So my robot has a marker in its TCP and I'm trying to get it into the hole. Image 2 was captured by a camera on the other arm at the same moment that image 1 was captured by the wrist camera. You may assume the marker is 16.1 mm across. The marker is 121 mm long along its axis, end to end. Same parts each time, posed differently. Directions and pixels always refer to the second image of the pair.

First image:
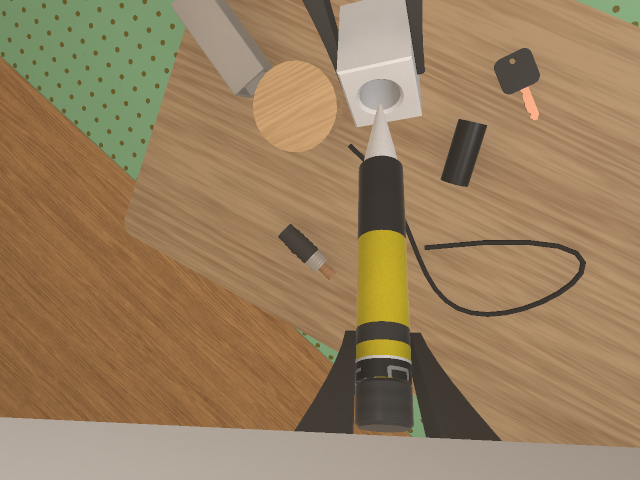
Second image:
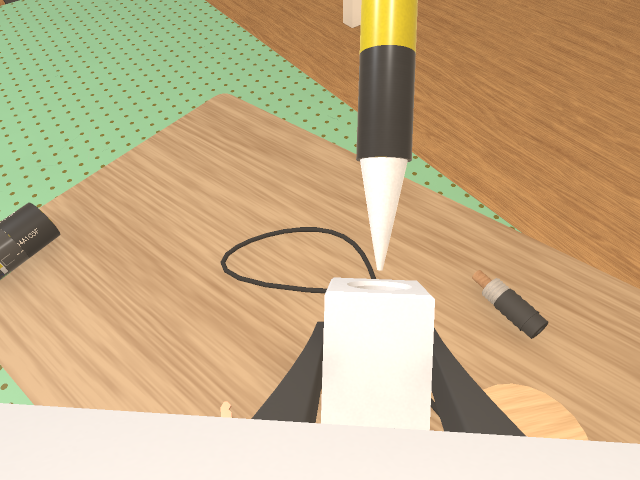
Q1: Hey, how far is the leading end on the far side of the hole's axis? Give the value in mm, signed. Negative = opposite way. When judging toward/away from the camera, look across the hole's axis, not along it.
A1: 0.0

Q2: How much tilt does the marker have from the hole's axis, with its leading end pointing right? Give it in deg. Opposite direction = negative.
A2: 0.0
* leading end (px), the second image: (379, 270)
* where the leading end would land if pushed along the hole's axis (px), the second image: (379, 285)

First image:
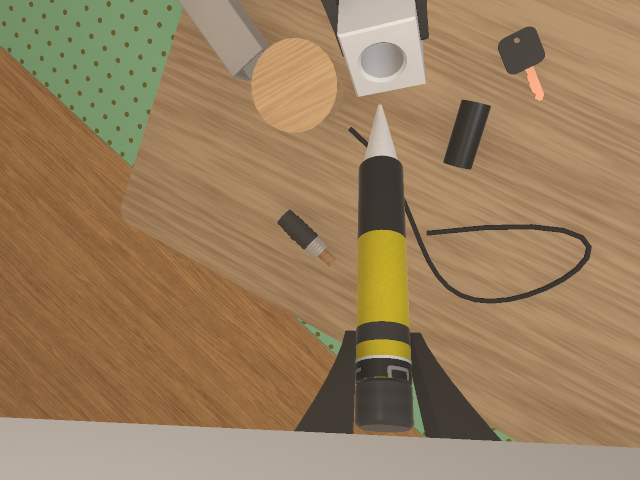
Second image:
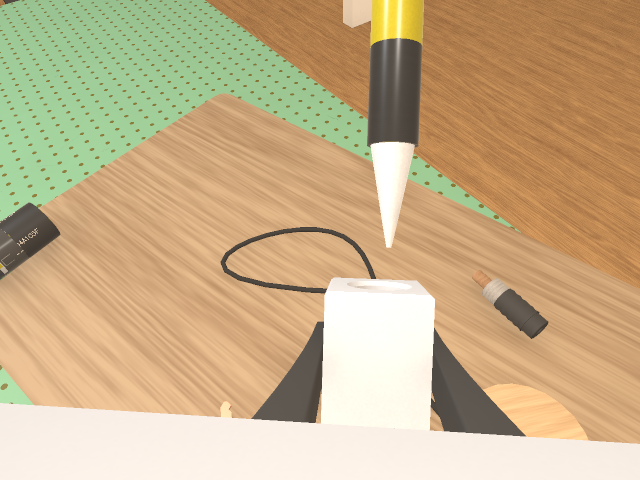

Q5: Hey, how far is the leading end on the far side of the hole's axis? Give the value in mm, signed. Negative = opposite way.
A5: 11.5

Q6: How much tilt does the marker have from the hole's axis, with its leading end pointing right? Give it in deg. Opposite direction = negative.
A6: 0.0
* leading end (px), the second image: (388, 247)
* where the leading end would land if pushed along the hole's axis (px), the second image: (387, 280)
